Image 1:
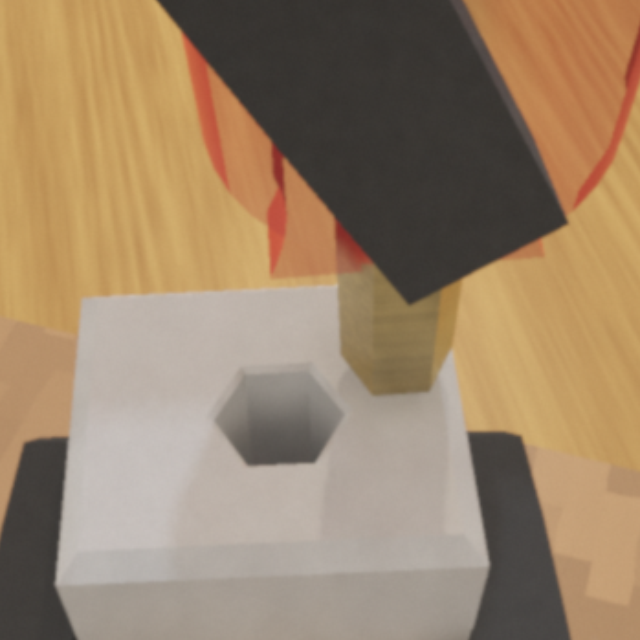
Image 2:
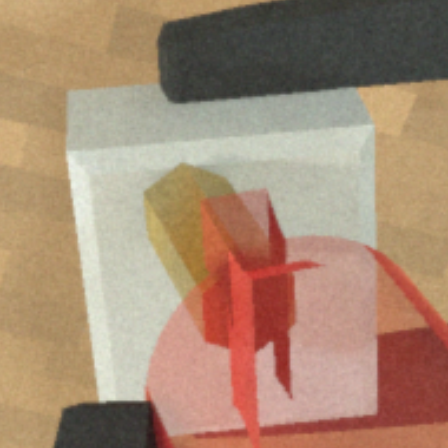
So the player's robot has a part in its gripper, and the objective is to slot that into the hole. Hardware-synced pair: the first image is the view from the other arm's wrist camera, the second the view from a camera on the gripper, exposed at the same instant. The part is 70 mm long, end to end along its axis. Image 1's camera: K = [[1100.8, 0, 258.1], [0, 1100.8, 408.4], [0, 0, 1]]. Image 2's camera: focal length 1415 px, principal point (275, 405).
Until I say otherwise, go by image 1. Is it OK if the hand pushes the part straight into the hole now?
No. Tilt the part's rear end 2.0 deg right and 11.3 deg farther from the camera, pivoting on its tip. Move the part 9.7 mm left and 6.0 mm closer to the camera. Then push it straight in.
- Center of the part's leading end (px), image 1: (396, 353)
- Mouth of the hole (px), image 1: (279, 413)
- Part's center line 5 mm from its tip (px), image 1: (397, 324)
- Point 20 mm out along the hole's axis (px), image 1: (271, 242)
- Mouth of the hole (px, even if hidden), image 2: (242, 289)
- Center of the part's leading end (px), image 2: (185, 205)
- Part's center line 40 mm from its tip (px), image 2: (325, 432)
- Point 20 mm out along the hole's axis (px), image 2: (265, 390)
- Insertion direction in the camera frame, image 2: [-0.12, -0.52, 0.85]
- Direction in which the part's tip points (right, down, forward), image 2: [-0.31, -0.53, 0.79]
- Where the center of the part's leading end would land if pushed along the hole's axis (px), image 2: (184, 200)
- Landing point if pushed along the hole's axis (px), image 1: (395, 360)
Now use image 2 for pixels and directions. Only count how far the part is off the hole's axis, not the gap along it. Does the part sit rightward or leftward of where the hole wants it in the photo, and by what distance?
Leftward, 3.9 mm
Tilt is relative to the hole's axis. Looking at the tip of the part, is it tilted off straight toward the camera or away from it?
Toward
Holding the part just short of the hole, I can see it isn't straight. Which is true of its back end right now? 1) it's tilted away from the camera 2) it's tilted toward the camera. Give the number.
1
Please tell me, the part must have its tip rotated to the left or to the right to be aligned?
To the right.
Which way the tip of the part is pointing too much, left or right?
It points too much to the left.
